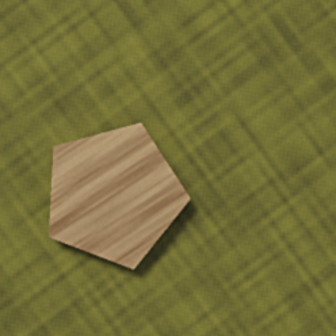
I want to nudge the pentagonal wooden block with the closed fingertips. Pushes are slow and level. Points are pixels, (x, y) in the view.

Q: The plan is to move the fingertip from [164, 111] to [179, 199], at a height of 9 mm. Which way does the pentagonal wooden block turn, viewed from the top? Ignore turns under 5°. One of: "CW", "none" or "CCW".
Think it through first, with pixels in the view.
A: In the view, it goes mostly down.
The center of mass is at [113, 194].
The push's line passes right of the center of mass.
Pushing down, right of the center of mass, turns it clockwise.
Answer: CW
